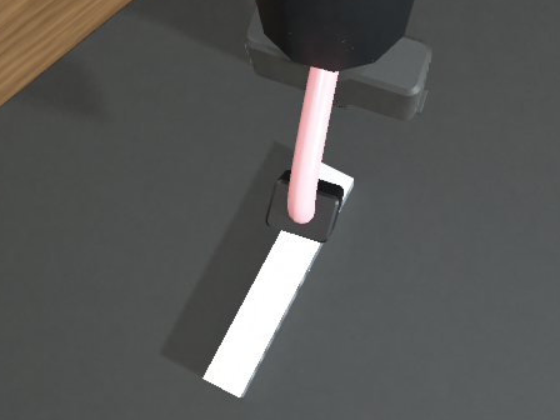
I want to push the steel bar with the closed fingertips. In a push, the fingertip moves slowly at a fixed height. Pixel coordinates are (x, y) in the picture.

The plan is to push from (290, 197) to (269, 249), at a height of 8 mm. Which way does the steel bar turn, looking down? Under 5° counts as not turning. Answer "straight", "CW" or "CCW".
straight
